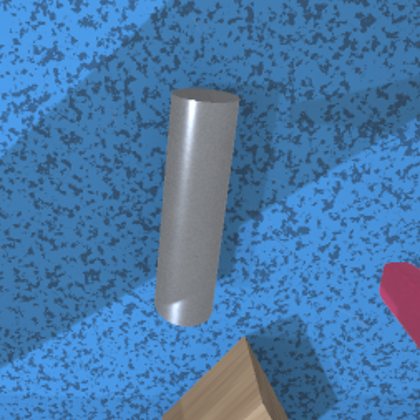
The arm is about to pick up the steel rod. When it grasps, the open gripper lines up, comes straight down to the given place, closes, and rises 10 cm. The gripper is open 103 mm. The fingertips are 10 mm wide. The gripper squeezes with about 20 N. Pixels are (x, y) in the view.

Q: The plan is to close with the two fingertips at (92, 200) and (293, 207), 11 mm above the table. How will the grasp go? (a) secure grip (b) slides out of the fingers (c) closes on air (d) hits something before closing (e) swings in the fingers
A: a
